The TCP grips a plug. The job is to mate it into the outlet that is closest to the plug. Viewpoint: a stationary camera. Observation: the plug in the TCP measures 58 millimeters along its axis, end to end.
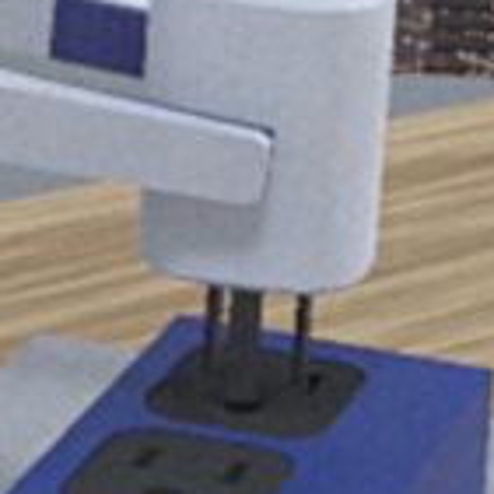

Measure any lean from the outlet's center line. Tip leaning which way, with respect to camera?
Toward the camera.
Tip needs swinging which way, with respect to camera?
Away from the camera.
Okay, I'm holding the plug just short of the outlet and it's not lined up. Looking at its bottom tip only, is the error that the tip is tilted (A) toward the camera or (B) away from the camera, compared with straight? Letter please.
A
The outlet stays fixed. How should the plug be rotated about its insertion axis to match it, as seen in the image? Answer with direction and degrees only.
clockwise 8 degrees
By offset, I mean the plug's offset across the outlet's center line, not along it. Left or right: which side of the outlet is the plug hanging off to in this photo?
left
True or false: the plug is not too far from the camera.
True
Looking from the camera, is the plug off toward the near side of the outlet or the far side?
Near side
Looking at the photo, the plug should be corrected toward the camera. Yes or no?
No
